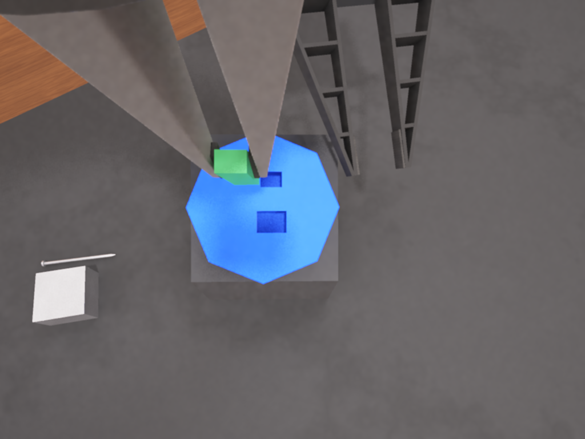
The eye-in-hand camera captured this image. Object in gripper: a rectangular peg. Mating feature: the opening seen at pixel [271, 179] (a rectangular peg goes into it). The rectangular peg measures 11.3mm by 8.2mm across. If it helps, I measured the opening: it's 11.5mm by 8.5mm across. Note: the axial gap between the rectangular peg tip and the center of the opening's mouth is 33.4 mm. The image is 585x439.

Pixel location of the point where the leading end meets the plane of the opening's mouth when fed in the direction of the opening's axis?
(252, 182)

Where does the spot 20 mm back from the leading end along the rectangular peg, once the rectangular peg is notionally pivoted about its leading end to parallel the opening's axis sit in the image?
(241, 170)

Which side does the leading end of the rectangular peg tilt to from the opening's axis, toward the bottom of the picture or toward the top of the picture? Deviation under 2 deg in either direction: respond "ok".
ok

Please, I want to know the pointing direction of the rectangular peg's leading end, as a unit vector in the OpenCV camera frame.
[0.01, 0.02, 1.00]

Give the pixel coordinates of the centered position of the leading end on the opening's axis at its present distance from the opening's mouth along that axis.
(268, 172)

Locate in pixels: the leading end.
(246, 175)

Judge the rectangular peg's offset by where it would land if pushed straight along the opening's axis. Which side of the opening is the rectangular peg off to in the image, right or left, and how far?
Left, 9.9 mm

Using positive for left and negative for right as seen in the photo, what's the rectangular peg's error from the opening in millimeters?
+9.9 mm

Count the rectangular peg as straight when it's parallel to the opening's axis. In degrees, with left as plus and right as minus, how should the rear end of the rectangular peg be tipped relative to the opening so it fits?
-2.2°

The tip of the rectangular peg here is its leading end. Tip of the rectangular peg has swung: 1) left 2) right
2

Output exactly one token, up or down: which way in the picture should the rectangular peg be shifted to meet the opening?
up

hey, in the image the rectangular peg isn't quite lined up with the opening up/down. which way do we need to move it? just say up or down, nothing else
up
